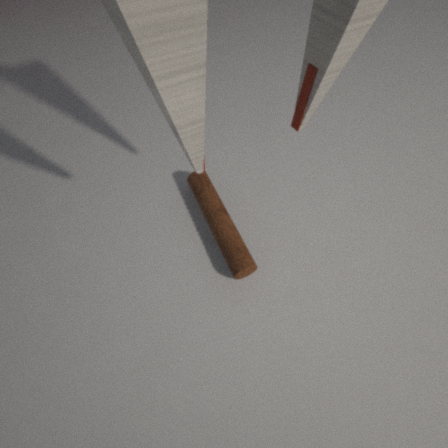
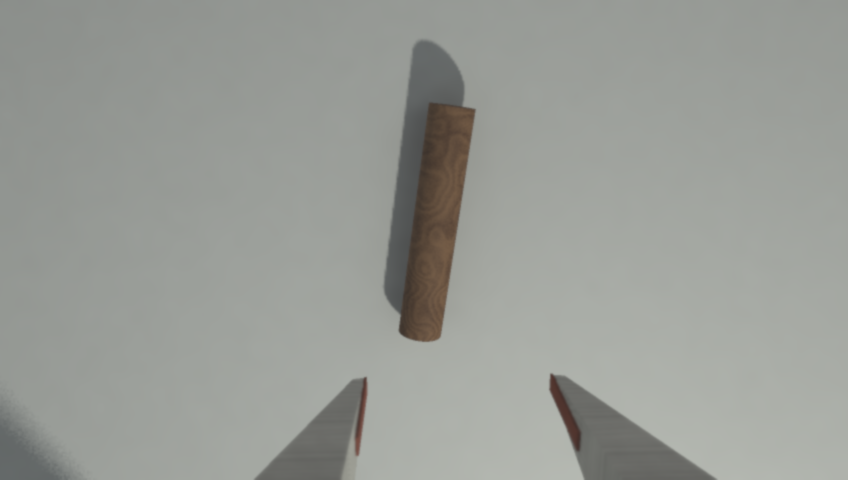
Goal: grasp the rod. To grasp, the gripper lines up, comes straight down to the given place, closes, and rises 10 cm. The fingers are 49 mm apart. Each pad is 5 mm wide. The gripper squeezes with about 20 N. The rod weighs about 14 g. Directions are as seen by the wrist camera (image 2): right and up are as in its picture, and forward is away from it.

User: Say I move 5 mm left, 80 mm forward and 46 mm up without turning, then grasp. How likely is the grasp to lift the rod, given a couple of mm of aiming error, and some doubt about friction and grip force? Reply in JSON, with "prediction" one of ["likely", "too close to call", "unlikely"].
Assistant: {"prediction": "likely"}
